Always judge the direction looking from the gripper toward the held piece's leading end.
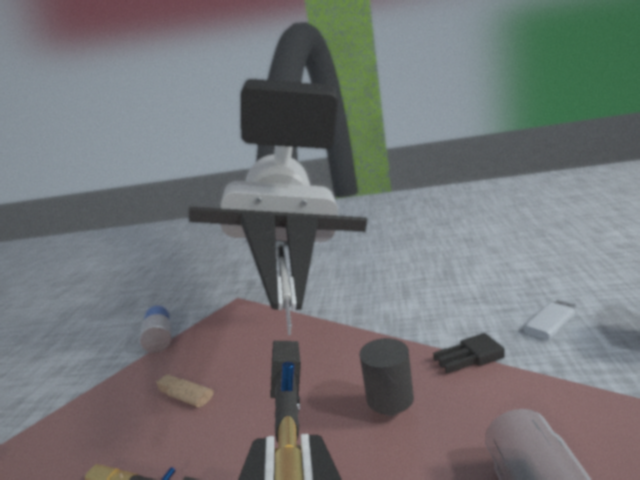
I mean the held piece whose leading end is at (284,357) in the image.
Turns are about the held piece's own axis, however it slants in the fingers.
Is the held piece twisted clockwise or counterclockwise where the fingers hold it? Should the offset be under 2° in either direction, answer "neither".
clockwise
